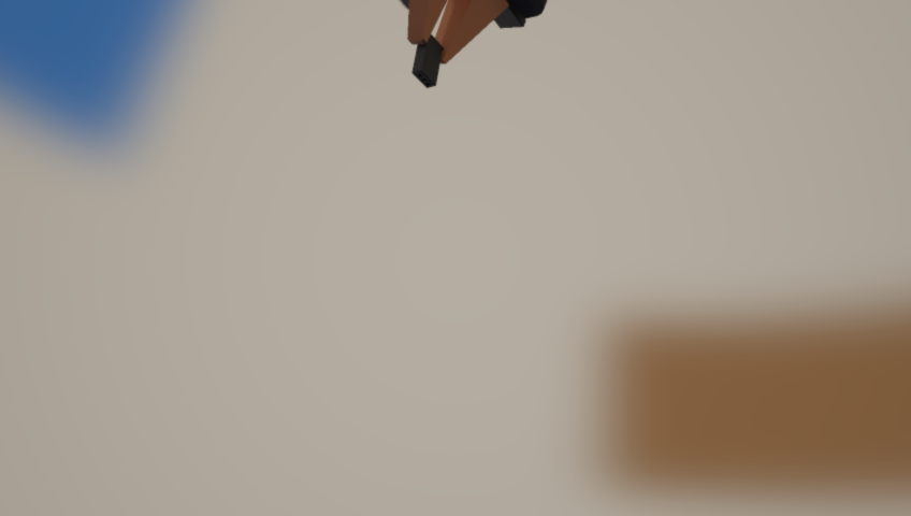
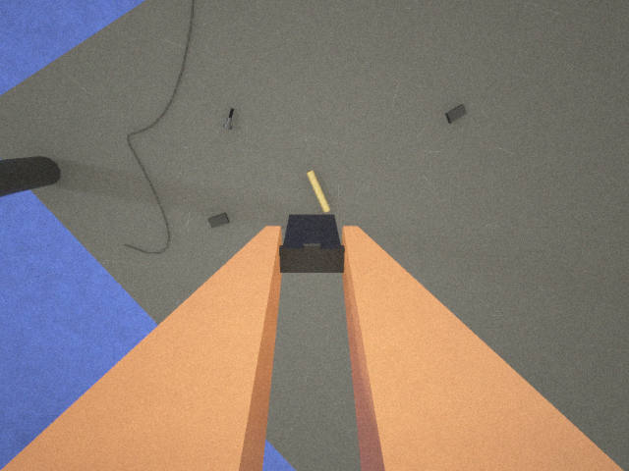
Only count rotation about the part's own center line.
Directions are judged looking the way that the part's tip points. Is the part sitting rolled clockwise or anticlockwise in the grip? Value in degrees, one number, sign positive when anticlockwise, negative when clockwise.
0
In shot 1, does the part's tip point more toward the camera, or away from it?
Toward
